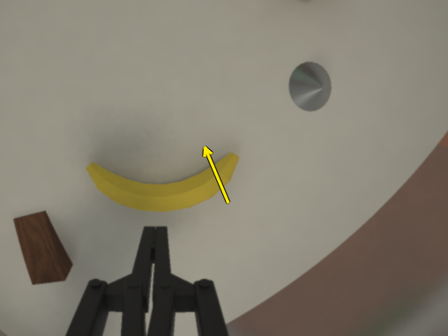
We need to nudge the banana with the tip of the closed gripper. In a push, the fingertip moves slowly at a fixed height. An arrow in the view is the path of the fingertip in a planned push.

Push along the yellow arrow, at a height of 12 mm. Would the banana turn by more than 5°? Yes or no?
Yes

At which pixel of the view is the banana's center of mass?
(163, 189)

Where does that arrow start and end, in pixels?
From (228, 202) to (205, 148)
